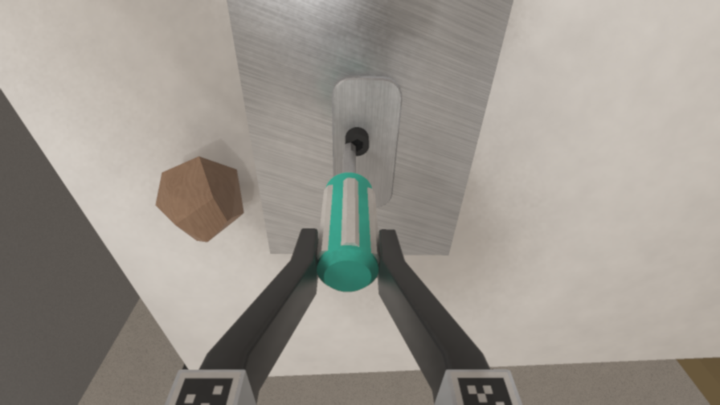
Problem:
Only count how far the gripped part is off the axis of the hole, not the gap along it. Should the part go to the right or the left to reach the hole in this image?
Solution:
The right
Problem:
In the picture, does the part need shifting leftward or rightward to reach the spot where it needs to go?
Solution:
It needs shifting rightward.
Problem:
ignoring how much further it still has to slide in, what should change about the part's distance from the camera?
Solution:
make it closer
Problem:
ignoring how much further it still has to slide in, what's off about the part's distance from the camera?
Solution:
it's too far
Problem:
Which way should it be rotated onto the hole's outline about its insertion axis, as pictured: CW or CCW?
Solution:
CCW
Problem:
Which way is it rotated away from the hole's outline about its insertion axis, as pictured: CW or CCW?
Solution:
CW
